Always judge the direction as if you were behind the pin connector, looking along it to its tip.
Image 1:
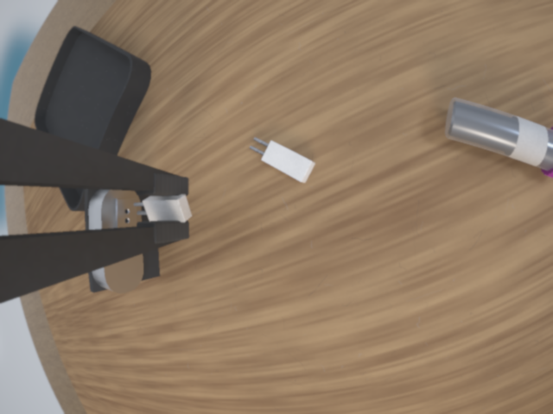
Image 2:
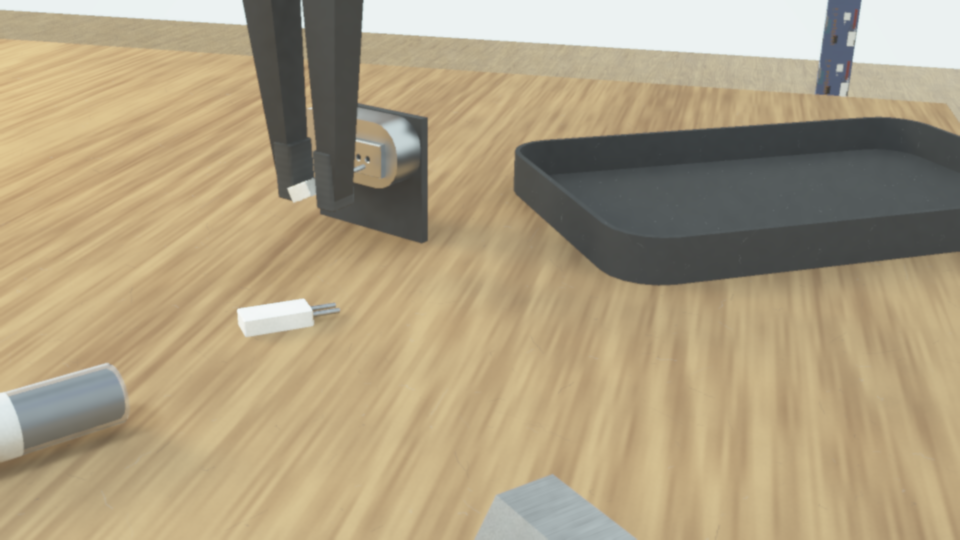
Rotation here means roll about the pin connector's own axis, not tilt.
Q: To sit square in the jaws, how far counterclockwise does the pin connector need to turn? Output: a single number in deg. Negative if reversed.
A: -26
